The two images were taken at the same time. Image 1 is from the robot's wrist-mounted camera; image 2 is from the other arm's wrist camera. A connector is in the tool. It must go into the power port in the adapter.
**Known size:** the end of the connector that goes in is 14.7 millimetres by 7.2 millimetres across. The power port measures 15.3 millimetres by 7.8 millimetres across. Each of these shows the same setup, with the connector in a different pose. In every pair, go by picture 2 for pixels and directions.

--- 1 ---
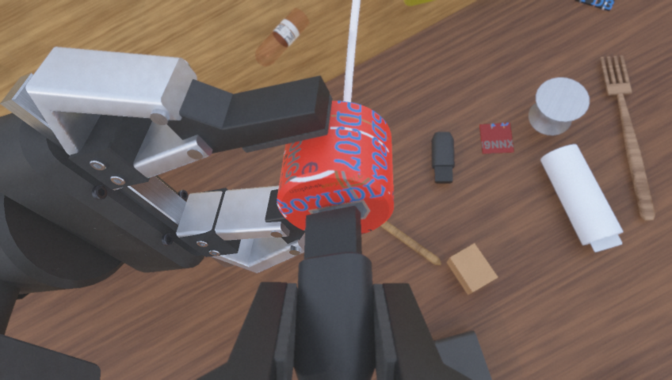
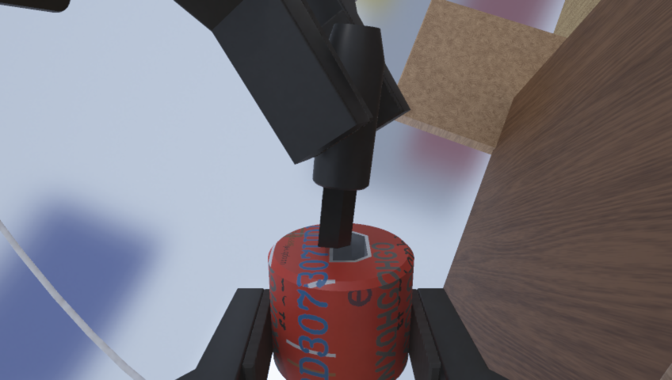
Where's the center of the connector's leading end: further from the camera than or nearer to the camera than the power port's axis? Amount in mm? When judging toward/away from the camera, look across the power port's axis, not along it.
0.3 mm nearer
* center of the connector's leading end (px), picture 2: x=334, y=235
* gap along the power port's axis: 2.7 mm

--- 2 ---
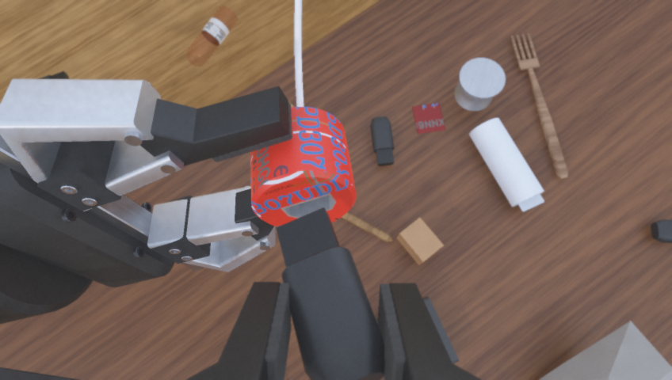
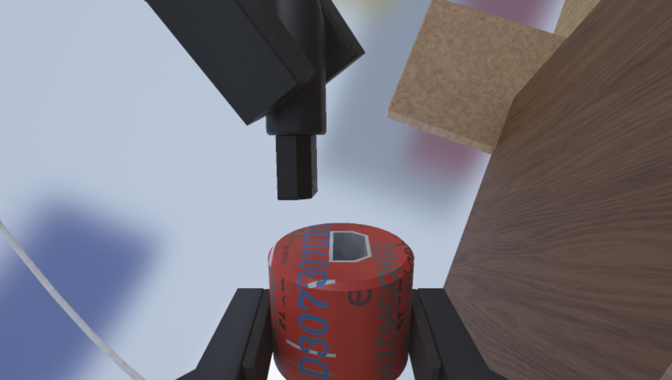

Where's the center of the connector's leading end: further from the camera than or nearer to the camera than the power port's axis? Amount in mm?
1.8 mm further
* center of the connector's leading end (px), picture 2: x=299, y=195
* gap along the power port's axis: 11.9 mm
